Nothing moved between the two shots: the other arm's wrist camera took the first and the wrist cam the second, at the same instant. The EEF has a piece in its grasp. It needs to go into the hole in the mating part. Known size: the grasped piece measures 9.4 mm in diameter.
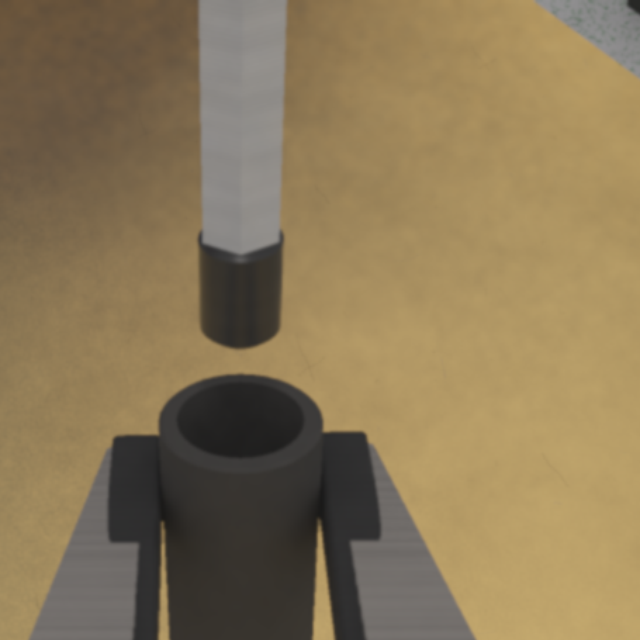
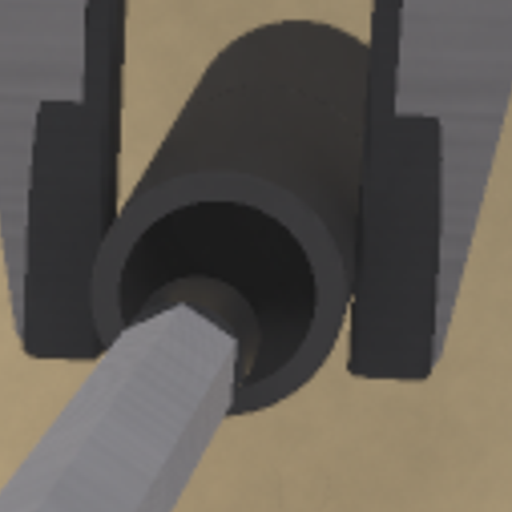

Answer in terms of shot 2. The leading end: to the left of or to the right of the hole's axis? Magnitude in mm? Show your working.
Leading end at (198, 335), hole at (216, 296)
Gap along the axis ≈ 12.9 mm
Pushed straight in, it lands at (216, 294)
Its miss has a component of 0.8 px to the left
Scale that way ≈ 12.77 px/mm
Offset = 0.8 / 12.77 = 0.1 mm
=> left, 0.1 mm
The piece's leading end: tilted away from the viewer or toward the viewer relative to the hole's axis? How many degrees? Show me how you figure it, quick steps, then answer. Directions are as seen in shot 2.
If it were straight, the piece would be seen about 16° from end-on
It's seen about 12° from end-on
Its tail end leans 16 - 12 = 4° toward the viewer, so its leading end points away from the viewer
=> away, 4 degrees
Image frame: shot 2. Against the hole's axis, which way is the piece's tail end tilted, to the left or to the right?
left
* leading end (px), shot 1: (240, 329)
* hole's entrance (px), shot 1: (240, 418)
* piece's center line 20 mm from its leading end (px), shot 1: (241, 177)
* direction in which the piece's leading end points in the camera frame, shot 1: [0.07, 0.75, 0.66]
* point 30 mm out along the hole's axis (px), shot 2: (171, 396)
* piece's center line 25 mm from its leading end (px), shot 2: (157, 397)
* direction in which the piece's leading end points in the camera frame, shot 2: [0.30, -0.27, 0.92]
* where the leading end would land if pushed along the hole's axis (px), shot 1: (240, 419)
